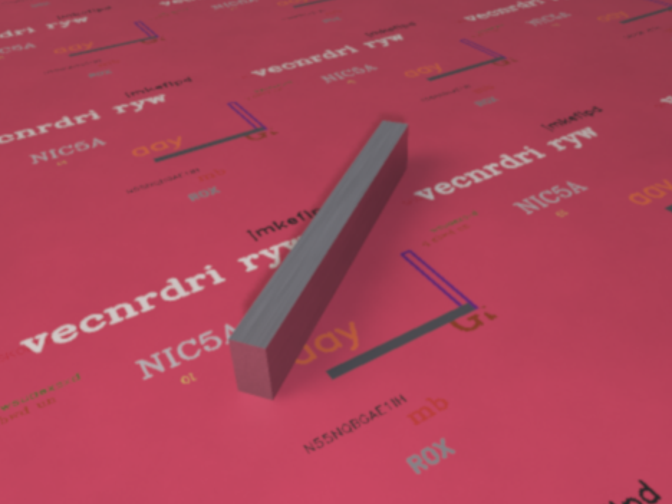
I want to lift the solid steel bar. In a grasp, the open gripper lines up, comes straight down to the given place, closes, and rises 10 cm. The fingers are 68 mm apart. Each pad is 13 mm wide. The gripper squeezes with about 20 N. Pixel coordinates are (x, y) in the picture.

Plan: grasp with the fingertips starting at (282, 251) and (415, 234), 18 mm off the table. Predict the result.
It swings in the fingers, since they grip too far from its center of mass.
